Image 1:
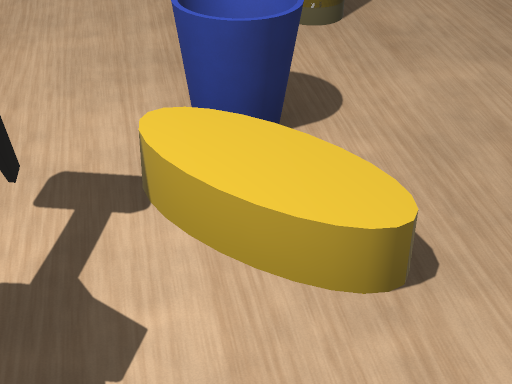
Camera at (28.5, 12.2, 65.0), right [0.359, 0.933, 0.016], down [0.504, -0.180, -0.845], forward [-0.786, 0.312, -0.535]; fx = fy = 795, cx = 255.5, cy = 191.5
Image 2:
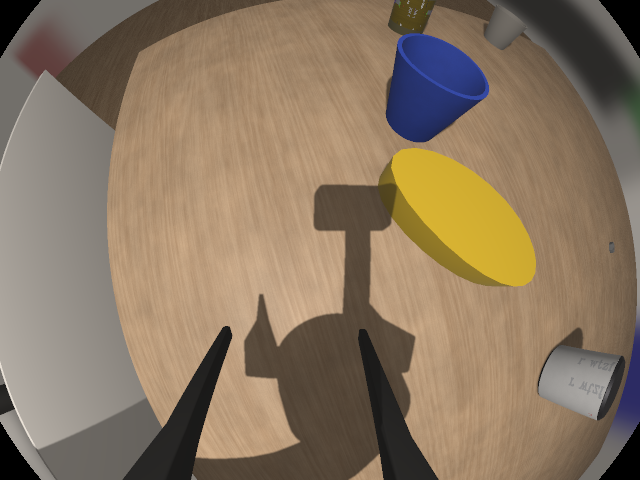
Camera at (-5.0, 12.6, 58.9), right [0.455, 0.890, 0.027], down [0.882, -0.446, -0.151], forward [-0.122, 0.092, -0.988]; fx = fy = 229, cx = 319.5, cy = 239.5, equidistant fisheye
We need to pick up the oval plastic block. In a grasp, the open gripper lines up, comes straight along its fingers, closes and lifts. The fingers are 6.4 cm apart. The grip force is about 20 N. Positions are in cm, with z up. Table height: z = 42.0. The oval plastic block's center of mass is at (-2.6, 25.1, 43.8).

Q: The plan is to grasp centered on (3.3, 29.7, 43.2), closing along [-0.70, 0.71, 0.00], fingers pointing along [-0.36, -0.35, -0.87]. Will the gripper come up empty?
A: Yes.
